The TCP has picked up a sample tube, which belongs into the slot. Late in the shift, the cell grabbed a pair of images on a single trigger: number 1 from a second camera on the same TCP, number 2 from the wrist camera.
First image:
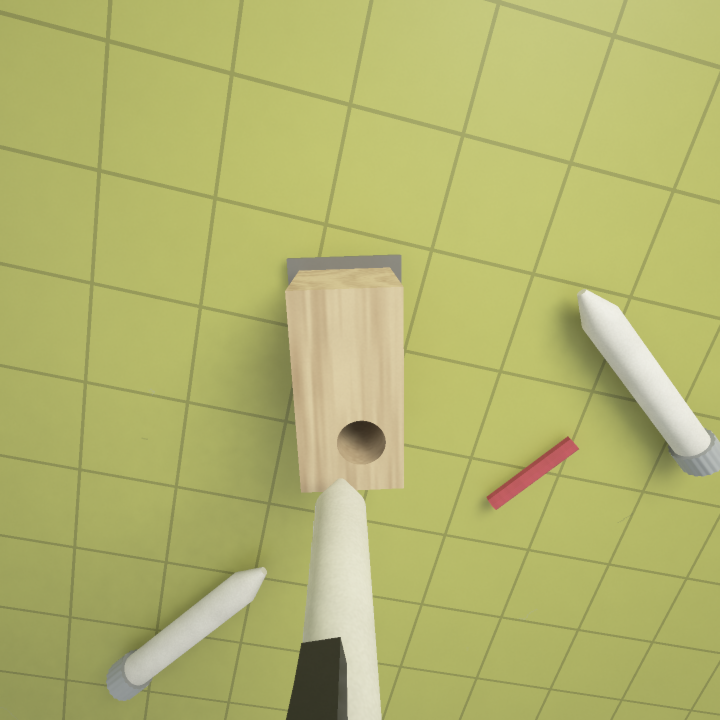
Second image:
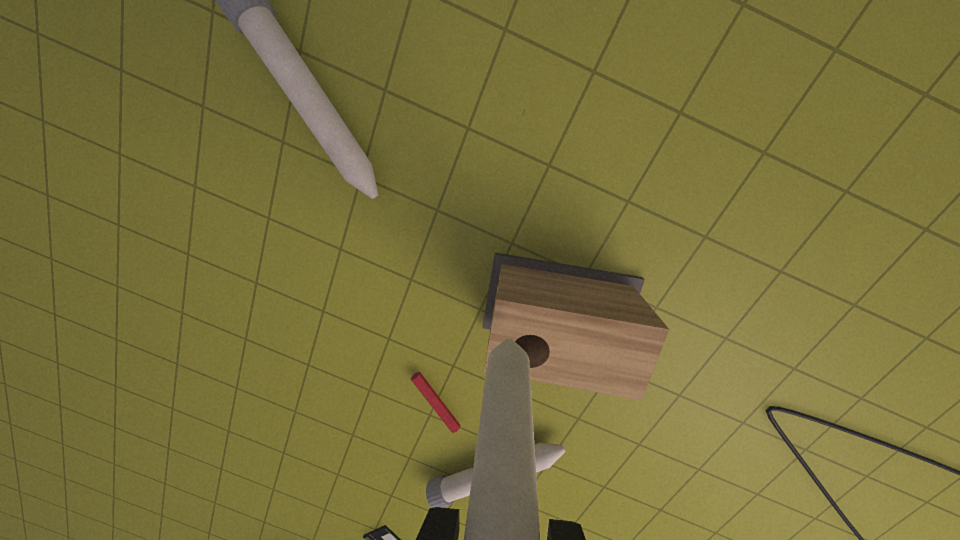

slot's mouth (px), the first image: (361, 443)
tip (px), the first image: (340, 483)
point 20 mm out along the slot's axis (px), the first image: (363, 475)
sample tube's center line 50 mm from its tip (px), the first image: (339, 606)
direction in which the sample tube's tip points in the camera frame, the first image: [-0.03, -0.30, 0.95]
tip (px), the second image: (509, 342)
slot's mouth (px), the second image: (530, 351)
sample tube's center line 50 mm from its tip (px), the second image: (505, 442)
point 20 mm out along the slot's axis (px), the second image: (532, 381)
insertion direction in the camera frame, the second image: [0.10, -0.35, 0.93]
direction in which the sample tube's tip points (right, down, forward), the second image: [0.10, -0.35, 0.93]
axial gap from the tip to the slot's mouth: 7.7 mm
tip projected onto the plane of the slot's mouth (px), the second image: (509, 332)
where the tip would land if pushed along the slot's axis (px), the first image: (340, 470)
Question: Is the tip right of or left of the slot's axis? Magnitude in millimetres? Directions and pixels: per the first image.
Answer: left, 7.0 mm
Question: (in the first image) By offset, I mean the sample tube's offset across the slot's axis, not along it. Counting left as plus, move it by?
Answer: -7.0 mm
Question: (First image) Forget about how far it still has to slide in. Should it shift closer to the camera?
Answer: Yes
